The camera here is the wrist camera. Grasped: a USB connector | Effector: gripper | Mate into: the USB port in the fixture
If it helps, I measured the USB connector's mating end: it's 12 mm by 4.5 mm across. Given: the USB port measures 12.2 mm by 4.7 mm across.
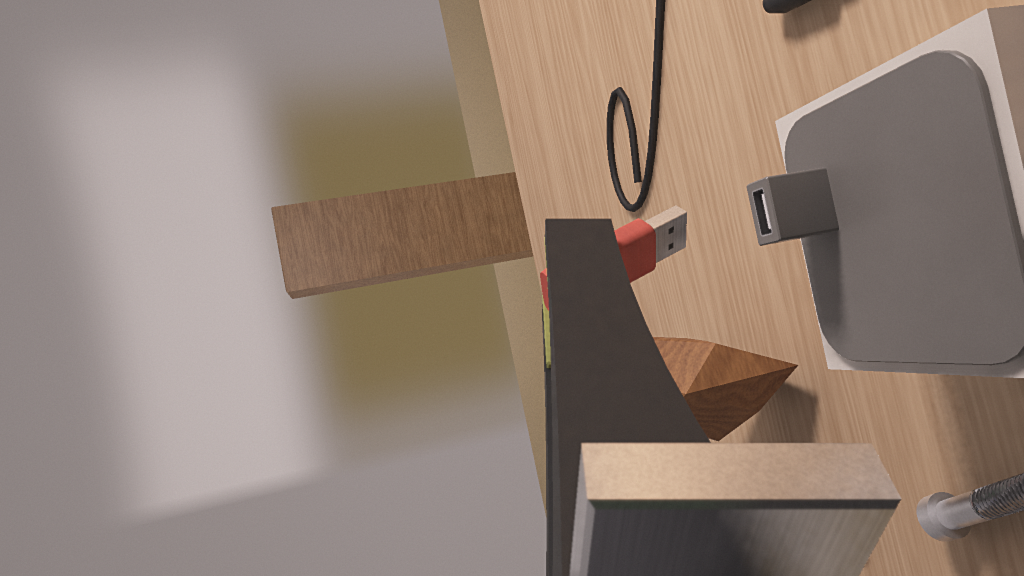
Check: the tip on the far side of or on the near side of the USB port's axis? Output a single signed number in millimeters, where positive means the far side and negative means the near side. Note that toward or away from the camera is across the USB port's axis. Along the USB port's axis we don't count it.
6

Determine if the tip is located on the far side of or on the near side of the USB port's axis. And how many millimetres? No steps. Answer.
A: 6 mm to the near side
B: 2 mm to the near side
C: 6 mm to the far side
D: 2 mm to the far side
C

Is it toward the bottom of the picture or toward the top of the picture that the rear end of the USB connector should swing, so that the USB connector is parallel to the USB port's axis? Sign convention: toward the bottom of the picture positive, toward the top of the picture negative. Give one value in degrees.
-15

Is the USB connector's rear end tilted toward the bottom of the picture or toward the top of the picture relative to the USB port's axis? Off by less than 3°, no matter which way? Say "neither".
down

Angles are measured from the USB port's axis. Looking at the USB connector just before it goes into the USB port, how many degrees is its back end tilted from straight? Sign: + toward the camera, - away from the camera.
+6°

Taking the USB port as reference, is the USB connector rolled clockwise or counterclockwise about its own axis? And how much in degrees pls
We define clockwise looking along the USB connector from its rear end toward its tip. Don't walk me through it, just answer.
clockwise, 40°

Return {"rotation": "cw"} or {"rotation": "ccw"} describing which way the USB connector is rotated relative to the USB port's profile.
{"rotation": "cw"}

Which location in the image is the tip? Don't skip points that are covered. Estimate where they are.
(681, 226)

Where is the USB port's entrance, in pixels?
(762, 212)

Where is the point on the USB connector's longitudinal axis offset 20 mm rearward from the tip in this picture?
(623, 256)

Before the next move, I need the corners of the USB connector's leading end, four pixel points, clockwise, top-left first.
(676, 204), (687, 211), (686, 247), (675, 240)

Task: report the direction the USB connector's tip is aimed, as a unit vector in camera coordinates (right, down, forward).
[0.85, -0.43, 0.32]

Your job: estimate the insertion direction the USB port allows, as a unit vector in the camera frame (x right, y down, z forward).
[0.95, -0.18, 0.24]

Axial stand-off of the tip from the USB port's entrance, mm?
22 mm

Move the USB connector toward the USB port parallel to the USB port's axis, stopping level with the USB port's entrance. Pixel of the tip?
(750, 214)
